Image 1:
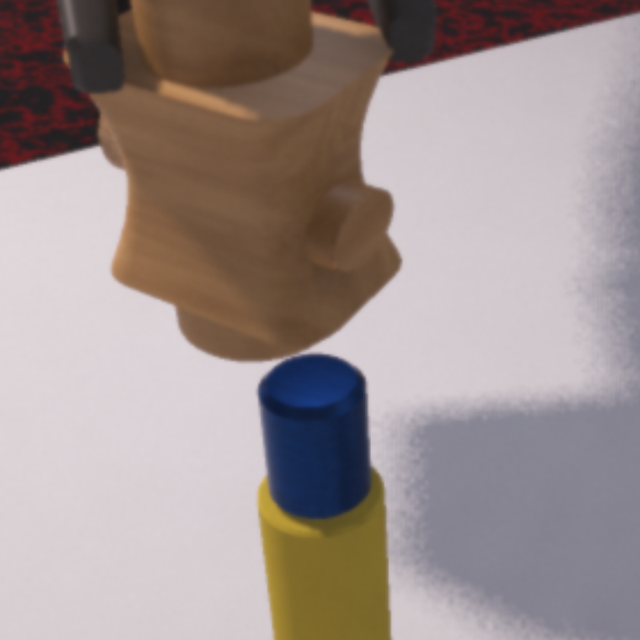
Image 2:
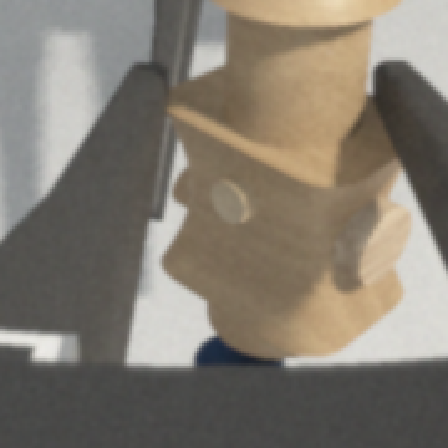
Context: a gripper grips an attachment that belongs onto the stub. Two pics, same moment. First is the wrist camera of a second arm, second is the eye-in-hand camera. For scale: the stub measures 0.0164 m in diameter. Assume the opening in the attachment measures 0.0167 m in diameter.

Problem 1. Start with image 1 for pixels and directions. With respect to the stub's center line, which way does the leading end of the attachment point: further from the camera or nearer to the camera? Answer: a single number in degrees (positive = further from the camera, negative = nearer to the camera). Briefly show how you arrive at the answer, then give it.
If it were straight, the attachment would be seen about 57° from end-on
It's seen about 53° from end-on
Its tail end leans 57 - 53 = 4° nearer to the camera, so its leading end points further from the camera
So: 4
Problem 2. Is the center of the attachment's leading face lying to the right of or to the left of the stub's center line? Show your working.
Leading end at (261, 309), stub at (311, 379)
Gap along the axis ≈ 12.9 mm
Pushed straight on, it lands at (269, 382)
Its miss has a component of 42.3 px to the left
Scale that way ≈ 6.73 px/mm
Offset = 42.3 / 6.73 = 6.3 mm
So: left
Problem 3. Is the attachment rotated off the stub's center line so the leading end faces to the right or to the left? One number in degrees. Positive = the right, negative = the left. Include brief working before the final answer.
Leading end at (261, 309)
30 mm back along its center line: (237, 123)
If it were straight, that would be at (240, 115)
The difference has a component of 3.6 px to the left
At about 7.82 px/mm, that's 3.6 / 7.82 = 0.5 mm
Its tail end leans asin(0.5 / 30) = 1° that way, so its leading end points to the right
So: 1
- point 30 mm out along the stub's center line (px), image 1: (296, 200)
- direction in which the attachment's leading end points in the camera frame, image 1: [0.05, 0.79, 0.62]
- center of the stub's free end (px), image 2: (239, 357)
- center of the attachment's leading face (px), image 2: (277, 312)
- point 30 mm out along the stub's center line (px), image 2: (242, 237)
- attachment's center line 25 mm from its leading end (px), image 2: (287, 196)
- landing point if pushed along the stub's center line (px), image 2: (274, 360)
